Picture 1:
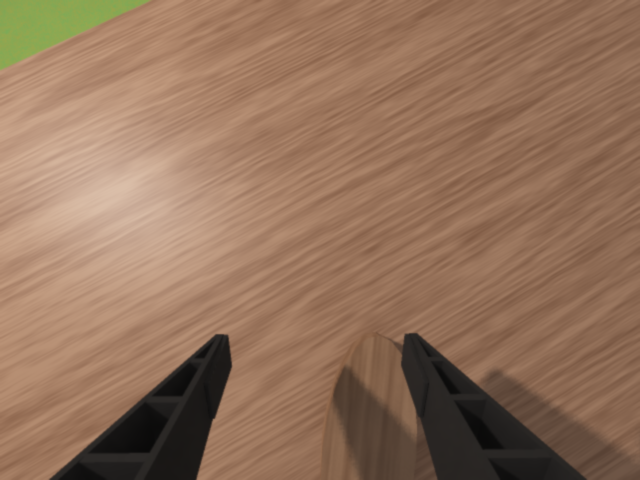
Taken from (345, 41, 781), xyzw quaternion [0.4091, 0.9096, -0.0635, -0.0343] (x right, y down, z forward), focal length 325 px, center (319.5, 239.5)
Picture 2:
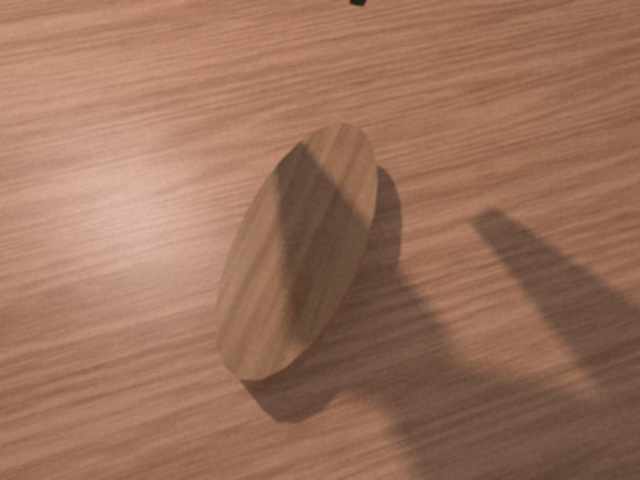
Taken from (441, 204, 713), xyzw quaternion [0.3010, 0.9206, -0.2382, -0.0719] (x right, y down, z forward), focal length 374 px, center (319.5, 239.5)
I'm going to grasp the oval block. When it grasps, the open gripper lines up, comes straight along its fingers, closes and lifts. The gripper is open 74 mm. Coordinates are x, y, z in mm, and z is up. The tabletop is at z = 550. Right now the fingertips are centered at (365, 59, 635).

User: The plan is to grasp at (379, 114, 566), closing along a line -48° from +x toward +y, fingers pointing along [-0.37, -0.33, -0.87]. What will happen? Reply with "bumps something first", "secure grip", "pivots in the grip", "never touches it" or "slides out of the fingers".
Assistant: secure grip
